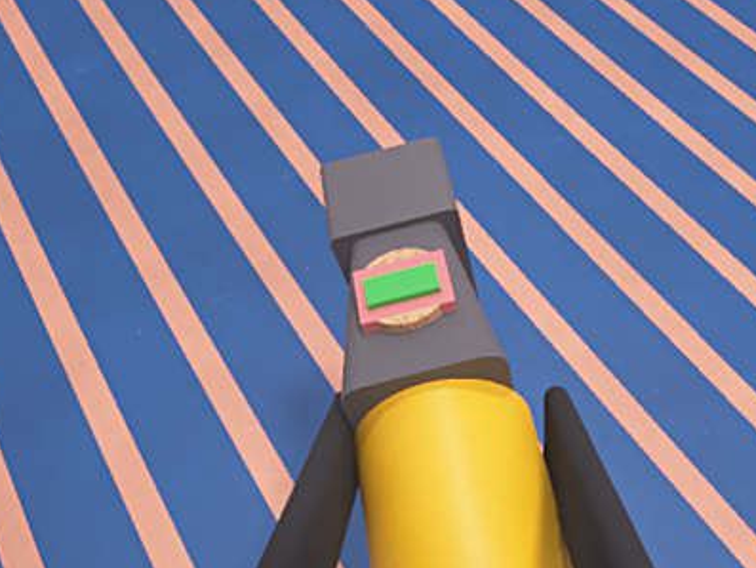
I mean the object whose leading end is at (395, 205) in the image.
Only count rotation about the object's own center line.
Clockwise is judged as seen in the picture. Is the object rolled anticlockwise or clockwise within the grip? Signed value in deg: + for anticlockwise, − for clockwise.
9
